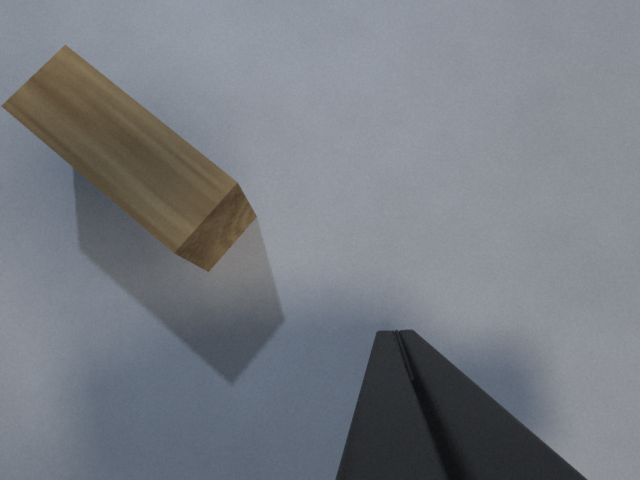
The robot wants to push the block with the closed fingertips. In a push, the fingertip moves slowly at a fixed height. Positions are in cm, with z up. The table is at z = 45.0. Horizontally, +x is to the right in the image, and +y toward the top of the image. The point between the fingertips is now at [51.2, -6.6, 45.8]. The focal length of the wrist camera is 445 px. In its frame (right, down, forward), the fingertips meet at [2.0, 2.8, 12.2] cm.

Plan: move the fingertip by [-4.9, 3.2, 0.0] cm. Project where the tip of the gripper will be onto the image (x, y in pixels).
[222, 228]

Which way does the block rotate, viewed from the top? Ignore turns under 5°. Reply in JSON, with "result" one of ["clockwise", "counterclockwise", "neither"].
{"result": "neither"}
